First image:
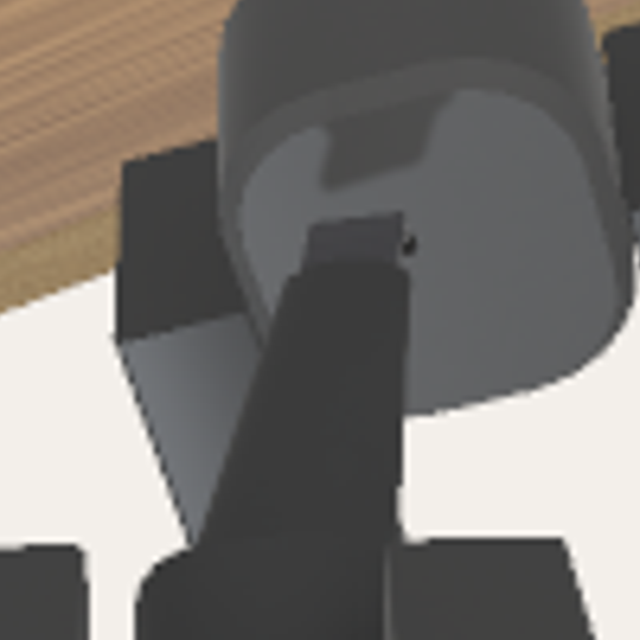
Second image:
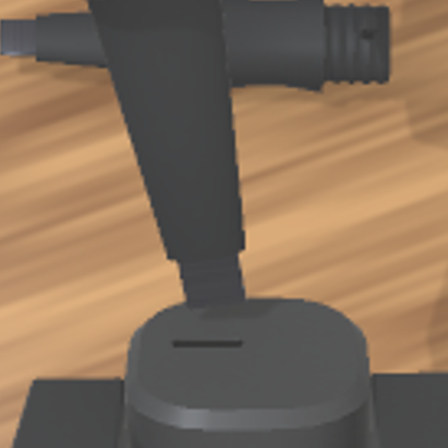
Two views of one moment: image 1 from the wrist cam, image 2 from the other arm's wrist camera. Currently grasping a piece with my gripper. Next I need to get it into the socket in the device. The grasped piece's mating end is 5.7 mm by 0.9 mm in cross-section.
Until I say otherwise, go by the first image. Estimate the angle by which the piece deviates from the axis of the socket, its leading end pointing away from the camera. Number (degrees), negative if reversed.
-2
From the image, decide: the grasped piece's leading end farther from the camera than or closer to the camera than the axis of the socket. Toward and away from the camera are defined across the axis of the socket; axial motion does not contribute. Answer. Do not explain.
Closer
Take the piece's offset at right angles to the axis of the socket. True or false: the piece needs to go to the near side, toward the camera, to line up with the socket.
False
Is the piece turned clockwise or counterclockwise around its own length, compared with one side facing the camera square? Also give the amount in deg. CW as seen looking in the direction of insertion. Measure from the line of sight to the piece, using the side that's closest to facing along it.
Counterclockwise, 23°
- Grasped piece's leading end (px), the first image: [358, 223]
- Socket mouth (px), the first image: [360, 255]
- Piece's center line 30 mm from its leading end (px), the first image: [285, 597]
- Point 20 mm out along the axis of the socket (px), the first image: [370, 481]
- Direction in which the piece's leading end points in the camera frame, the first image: [0.13, -0.74, 0.66]
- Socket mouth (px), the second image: [207, 343]
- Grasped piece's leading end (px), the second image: [217, 303]
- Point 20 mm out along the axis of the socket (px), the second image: [200, 140]
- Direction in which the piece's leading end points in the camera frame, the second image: [0.15, 0.82, 0.55]
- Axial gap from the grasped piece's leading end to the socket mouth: 2 mm
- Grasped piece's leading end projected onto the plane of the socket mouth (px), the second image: [217, 324]
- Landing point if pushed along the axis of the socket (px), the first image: [357, 200]
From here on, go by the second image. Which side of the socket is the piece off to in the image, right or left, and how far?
Right, 1 mm
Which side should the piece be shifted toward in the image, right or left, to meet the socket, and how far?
Left, 1 mm
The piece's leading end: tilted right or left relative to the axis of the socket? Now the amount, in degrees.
Right, 9°
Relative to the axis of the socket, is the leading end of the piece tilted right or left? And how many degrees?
Right, 9°
